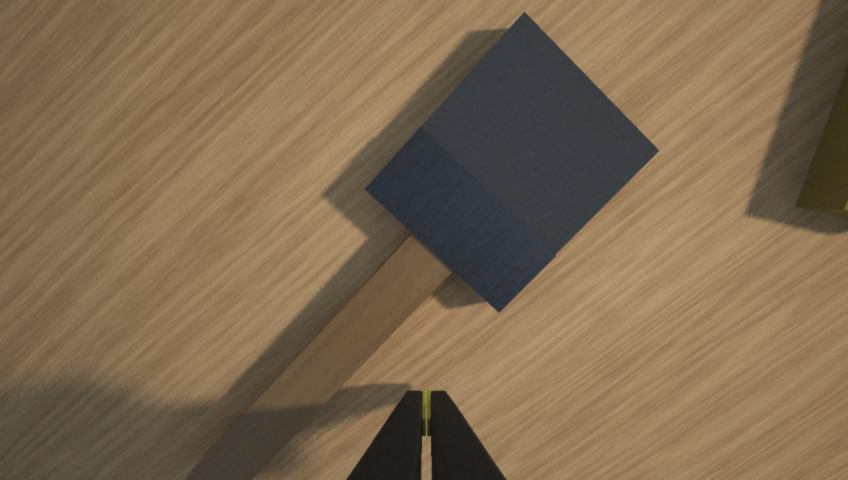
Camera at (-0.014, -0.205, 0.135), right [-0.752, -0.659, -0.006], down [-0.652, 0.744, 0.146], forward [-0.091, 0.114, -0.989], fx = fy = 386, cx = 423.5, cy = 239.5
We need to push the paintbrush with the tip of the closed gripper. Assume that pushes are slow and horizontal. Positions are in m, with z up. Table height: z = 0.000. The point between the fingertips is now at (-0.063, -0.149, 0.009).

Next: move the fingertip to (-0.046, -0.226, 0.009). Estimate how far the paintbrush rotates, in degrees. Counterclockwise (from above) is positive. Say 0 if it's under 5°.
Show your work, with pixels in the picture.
The push goes from (426, 397) to (543, 199).
In the picture, it goes mostly up.
The center of mass is at (431, 250).
The push's line passes right of the center of mass.
Pushing up, right of the center of mass, turns it counterclockwise.
Answer: 22
